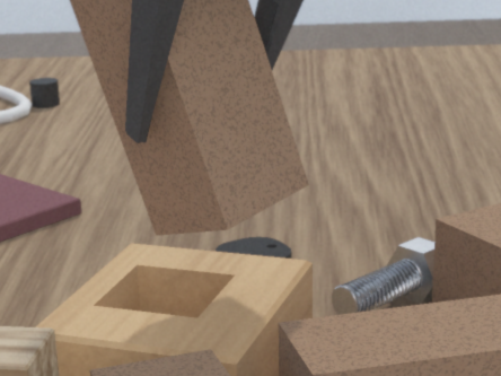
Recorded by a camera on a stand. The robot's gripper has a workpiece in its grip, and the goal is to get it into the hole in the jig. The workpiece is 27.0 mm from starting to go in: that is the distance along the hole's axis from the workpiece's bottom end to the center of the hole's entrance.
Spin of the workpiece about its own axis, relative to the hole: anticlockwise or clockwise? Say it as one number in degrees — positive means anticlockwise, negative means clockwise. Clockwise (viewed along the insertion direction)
-27.1

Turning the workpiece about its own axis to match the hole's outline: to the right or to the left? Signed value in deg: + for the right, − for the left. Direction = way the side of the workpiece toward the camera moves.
27.1

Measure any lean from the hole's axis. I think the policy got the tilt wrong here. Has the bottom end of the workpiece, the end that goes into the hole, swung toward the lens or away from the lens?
toward

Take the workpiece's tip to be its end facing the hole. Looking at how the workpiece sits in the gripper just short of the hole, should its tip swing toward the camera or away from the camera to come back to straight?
Its tip should swing 8.1° away from the camera.

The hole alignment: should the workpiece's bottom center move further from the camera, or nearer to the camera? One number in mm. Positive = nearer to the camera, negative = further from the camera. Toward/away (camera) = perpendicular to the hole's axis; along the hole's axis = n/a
-8.1

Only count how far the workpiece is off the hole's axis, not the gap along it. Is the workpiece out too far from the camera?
No

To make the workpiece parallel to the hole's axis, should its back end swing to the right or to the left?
Right

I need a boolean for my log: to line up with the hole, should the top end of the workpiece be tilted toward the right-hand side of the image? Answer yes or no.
yes
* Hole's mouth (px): [165, 289]
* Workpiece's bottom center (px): [231, 210]
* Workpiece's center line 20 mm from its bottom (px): [208, 144]
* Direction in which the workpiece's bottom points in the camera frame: [0.34, 0.90, 0.28]
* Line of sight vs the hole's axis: 67.0 degrees
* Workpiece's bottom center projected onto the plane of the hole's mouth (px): [234, 297]
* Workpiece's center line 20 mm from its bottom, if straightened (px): [229, 142]
